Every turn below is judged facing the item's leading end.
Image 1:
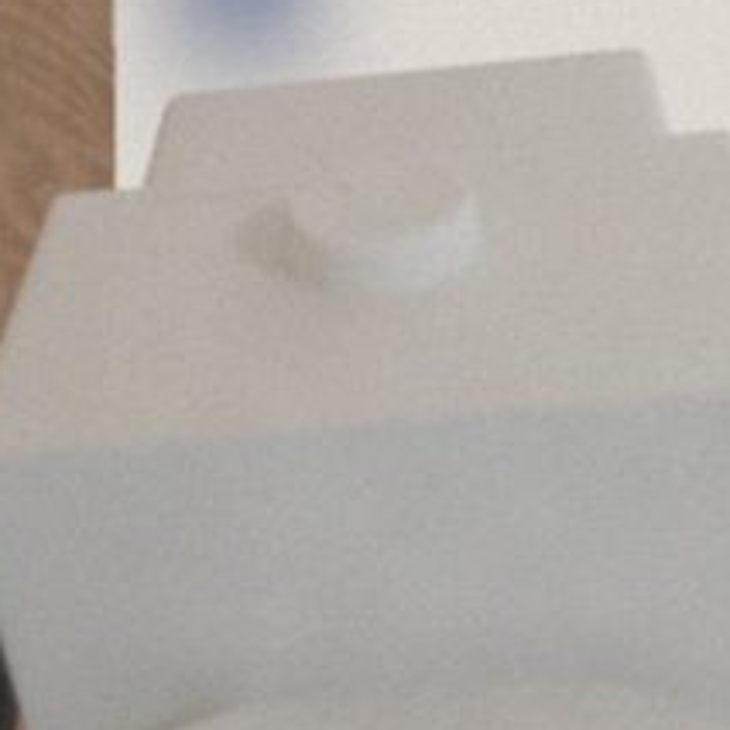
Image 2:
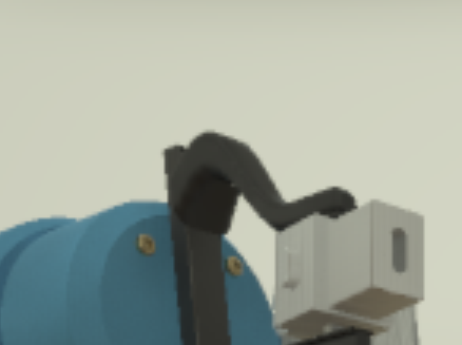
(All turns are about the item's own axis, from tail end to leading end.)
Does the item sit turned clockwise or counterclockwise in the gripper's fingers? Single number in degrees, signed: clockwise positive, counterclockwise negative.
7
